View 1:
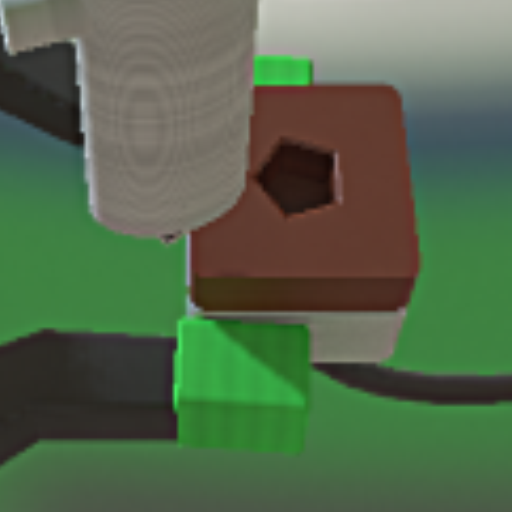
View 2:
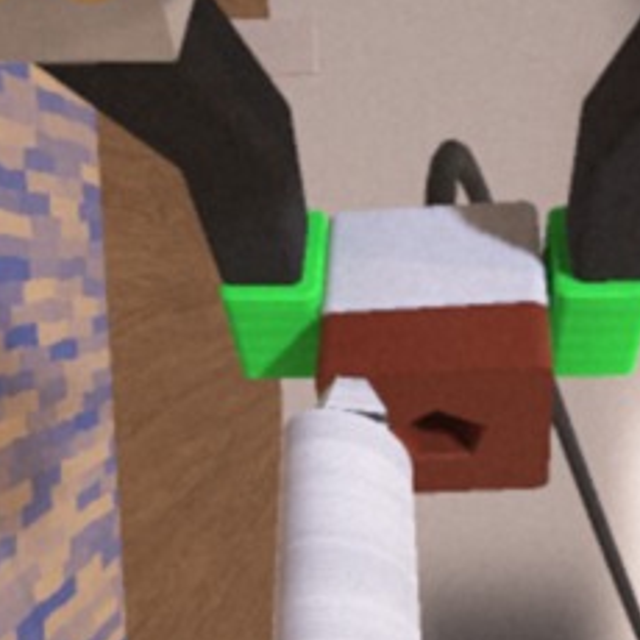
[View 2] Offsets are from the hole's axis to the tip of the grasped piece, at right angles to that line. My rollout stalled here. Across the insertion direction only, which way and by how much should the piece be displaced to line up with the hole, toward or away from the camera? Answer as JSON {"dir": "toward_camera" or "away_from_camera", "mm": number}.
{"dir": "away_from_camera", "mm": 13.3}
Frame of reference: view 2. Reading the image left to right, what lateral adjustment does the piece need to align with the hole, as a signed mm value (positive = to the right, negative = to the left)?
+9.4 mm
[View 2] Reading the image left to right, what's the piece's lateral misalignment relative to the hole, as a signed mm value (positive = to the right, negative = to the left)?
-9.4 mm
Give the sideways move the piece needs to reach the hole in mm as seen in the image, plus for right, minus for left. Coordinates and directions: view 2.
+9.4 mm
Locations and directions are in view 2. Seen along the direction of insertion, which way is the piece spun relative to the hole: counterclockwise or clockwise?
It's spun counterclockwise.
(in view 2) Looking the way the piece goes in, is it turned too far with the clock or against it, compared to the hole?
Against it
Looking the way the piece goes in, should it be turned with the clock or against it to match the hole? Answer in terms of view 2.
With it
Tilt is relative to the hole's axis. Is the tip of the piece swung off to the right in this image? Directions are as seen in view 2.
No.
